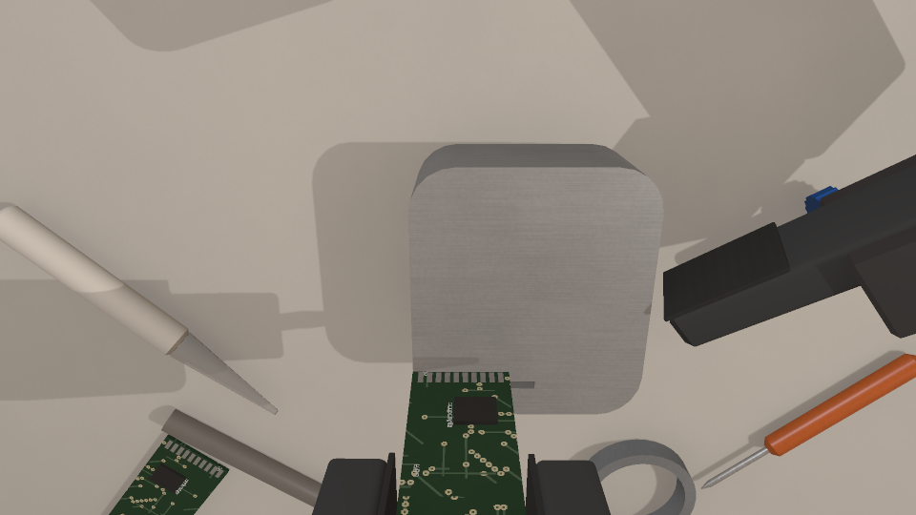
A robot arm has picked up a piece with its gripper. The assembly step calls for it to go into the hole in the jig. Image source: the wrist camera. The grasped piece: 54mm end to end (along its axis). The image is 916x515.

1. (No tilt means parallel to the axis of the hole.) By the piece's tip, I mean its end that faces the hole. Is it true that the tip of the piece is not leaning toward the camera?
No
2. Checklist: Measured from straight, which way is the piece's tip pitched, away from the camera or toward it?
The tip is pitched 6° toward the camera.
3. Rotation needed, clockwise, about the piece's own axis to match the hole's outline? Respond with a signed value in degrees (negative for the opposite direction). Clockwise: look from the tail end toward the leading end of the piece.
0
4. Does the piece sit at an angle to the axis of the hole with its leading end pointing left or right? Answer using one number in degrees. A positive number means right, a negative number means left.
0
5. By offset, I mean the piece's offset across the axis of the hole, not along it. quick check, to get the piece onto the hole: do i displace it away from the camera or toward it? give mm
away from the camera, 7.6 mm
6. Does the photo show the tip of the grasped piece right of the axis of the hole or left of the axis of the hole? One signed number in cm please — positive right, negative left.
-0.65
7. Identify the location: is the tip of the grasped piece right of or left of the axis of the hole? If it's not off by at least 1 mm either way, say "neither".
left
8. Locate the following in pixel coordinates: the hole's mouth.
(488, 384)
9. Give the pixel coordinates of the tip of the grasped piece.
(460, 374)
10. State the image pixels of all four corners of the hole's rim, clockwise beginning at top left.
(443, 381), (534, 381), (534, 388), (443, 387)
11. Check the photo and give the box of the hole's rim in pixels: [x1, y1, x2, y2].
[443, 381, 534, 388]
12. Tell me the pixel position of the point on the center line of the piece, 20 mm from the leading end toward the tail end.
(460, 437)
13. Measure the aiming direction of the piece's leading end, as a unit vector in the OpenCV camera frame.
[0.01, -0.45, 0.89]
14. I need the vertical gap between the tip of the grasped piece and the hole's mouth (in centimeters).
0.67 cm
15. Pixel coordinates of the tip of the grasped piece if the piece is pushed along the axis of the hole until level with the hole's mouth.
(460, 358)
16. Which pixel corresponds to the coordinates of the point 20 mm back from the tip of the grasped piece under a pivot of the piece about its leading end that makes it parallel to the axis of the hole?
(460, 429)
